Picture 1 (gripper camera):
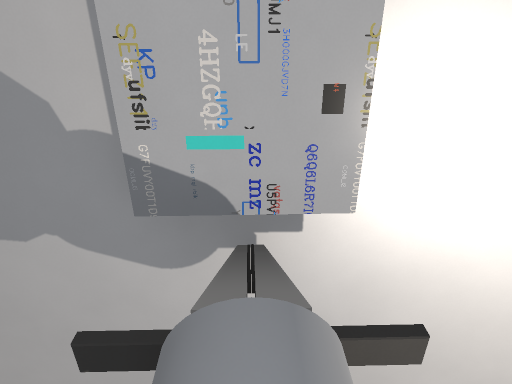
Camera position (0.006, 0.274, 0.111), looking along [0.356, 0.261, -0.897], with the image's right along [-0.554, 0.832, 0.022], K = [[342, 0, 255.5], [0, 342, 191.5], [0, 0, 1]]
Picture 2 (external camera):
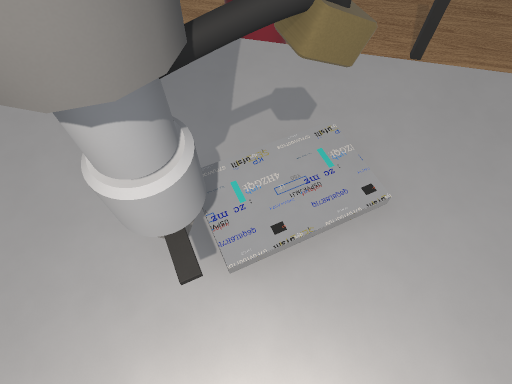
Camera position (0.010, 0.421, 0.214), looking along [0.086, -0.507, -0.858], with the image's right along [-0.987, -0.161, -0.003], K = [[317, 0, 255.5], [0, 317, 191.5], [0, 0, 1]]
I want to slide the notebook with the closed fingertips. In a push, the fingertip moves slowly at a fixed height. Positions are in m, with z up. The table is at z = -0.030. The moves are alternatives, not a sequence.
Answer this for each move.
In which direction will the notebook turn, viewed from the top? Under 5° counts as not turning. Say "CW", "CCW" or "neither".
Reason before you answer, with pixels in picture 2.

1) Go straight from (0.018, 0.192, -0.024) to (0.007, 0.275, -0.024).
Center of mass: (286, 188)
Path: (285, 120) to (286, 190)
The line of the push goes through the center of mass.
That leaves almost no lever to turn it.
Answer: neither

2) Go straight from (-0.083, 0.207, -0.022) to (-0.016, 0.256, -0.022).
Center of mass: (286, 188)
Path: (388, 141) to (314, 174)
The line of the push goes through the center of mass.
That leaves almost no lever to turn it.
Answer: neither

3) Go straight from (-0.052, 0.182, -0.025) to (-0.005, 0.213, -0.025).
Center of mass: (286, 188)
Path: (355, 121) to (306, 139)
Looking along the push, its line passes 0.042 m right of the center of mass.
Pushing on the right turns it counterclockwise.
Answer: CCW
